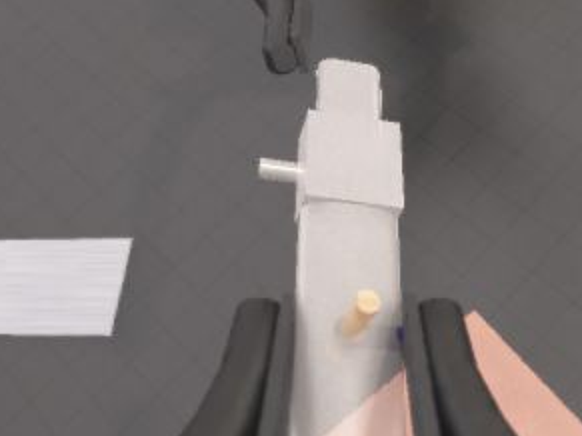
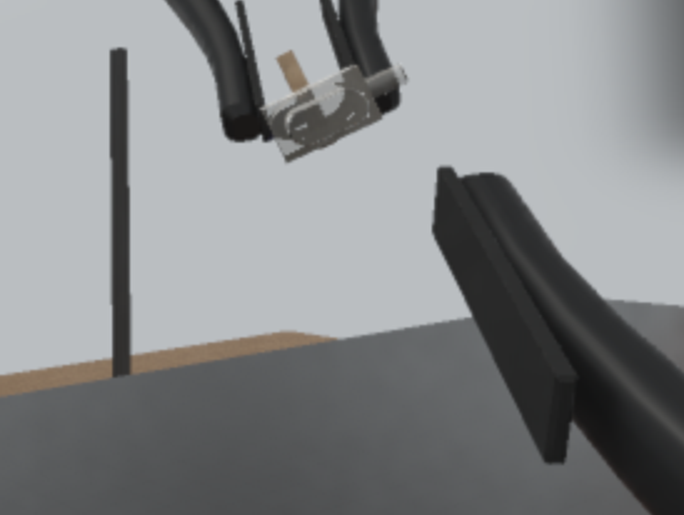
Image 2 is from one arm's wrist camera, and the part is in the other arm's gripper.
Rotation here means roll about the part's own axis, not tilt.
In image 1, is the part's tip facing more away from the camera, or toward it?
Away
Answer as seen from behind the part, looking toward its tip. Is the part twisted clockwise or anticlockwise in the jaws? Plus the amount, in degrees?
Clockwise, 14 degrees
